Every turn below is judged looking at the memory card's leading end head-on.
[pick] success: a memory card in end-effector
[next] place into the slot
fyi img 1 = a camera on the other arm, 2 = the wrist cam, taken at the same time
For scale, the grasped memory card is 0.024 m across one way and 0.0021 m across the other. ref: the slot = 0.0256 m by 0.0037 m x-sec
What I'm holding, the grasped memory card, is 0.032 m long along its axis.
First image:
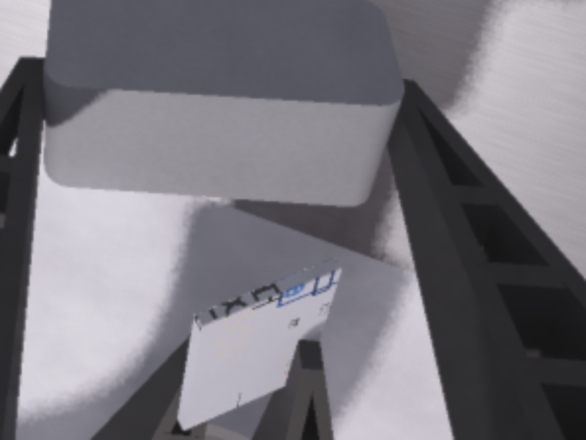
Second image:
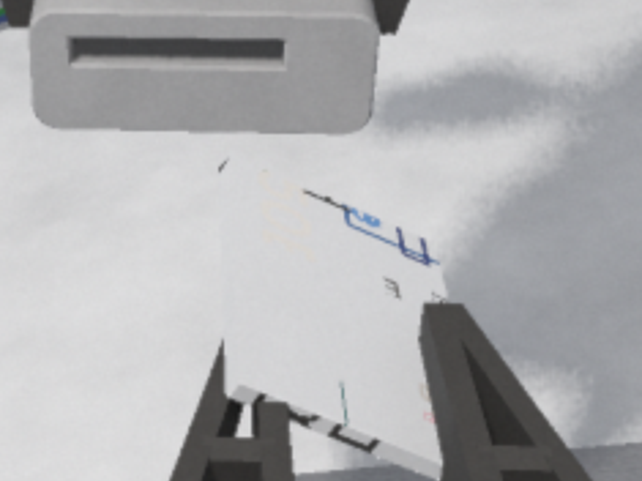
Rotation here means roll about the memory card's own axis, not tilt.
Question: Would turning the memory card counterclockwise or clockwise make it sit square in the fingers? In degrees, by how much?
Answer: 27° clockwise
